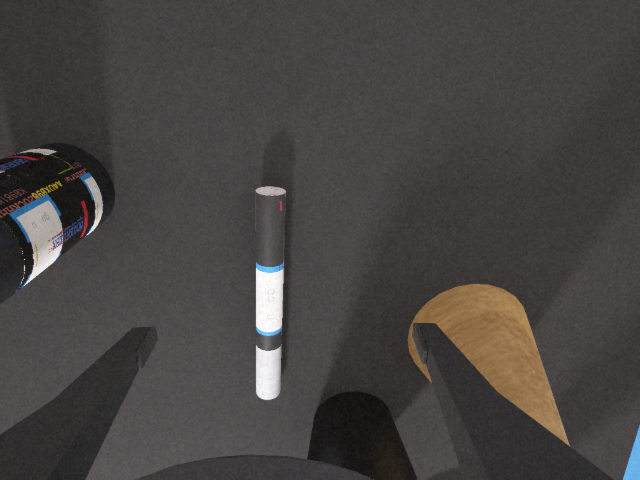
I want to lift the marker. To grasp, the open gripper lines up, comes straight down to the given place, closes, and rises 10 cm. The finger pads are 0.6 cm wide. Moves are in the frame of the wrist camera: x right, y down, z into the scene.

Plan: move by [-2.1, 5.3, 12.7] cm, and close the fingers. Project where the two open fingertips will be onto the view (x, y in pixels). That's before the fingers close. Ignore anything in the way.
[201, 369] and [336, 367]

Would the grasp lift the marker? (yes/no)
yes
